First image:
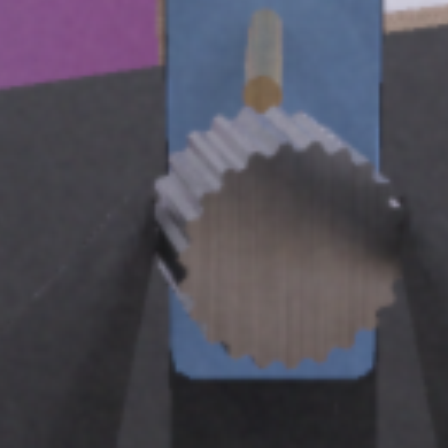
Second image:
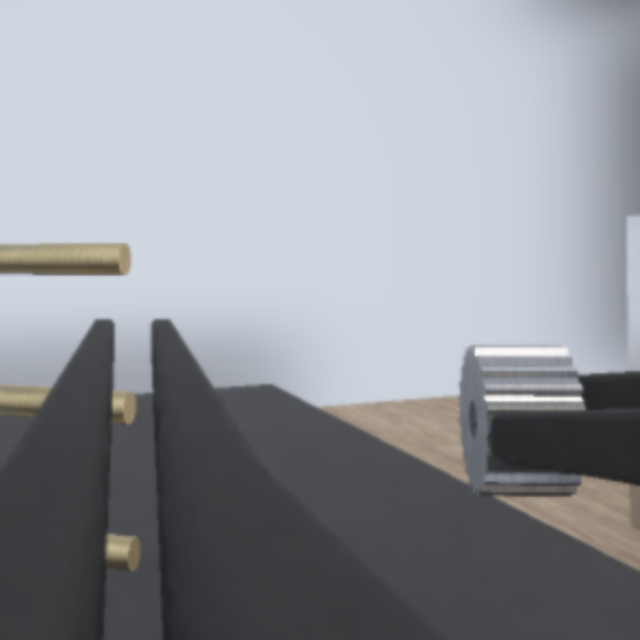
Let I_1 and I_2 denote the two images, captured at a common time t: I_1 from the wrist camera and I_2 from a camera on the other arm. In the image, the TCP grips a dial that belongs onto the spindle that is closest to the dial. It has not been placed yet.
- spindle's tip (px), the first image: [262, 95]
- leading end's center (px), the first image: [257, 212]
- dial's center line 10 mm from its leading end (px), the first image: [284, 243]
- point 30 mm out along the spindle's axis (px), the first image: [260, 150]
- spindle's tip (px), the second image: [129, 407]
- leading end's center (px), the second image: [472, 419]
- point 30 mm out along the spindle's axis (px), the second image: [290, 417]
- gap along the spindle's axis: 60.1 mm
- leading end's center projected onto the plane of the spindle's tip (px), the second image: [129, 400]
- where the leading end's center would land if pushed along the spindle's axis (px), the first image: [262, 86]
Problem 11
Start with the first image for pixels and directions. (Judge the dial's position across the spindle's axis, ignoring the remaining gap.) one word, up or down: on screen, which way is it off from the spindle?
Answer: up
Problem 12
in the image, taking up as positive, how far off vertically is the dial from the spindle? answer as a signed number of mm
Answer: +1.4 mm
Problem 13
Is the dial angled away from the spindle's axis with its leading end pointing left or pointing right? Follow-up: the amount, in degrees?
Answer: left, 17°
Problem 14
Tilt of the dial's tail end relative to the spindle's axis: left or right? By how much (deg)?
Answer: right, 17°
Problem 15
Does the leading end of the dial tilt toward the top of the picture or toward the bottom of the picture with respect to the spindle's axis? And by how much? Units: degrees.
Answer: up, 1°
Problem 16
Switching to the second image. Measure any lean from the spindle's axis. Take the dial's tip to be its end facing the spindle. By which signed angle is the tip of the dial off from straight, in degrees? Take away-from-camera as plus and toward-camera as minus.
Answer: -16°
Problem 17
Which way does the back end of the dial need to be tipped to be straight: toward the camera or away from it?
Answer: The back end needs to be tipped toward the camera.
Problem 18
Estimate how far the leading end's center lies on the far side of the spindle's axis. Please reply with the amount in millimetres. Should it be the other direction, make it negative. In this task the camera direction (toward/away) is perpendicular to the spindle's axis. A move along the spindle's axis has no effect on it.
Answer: -0.3
